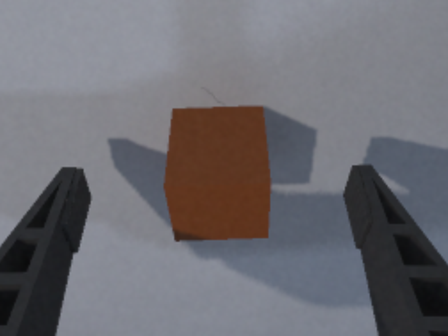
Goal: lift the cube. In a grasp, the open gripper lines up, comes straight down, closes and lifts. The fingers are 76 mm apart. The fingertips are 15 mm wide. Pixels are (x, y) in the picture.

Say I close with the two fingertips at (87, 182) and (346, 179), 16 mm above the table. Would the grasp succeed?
Yes.
